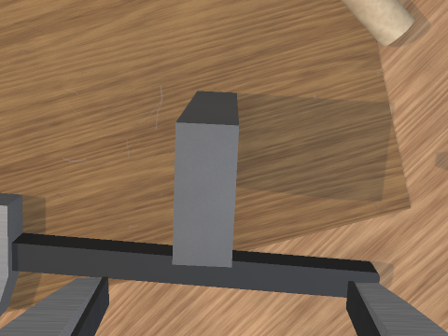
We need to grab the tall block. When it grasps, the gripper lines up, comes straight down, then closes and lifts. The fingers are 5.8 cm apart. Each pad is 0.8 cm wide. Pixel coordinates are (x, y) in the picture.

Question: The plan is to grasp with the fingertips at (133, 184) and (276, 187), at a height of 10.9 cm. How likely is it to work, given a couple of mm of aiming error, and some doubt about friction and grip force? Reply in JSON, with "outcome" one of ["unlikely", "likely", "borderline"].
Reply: {"outcome": "likely"}
